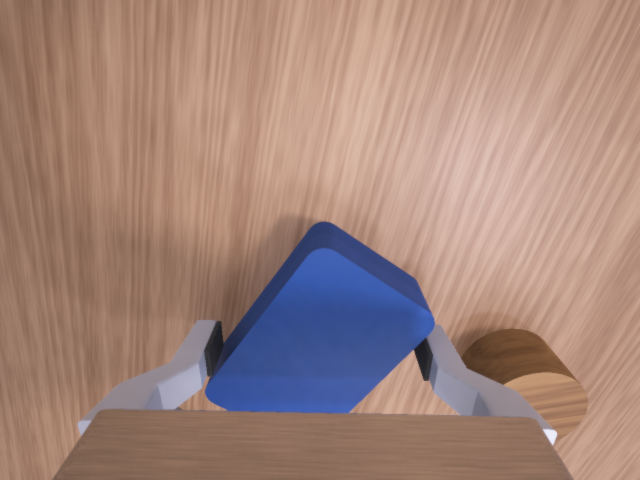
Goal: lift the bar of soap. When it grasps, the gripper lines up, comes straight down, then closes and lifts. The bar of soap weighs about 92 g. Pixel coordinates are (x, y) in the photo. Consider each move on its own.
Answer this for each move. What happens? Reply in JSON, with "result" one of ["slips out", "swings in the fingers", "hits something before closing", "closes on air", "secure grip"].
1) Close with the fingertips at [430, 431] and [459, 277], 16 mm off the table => {"result": "closes on air"}
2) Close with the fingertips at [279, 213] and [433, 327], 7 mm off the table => {"result": "secure grip"}
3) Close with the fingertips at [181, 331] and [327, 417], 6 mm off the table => {"result": "secure grip"}
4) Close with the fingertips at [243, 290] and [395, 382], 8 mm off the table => {"result": "secure grip"}
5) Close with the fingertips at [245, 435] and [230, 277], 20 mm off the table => {"result": "slips out"}
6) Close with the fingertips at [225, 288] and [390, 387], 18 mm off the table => {"result": "secure grip"}
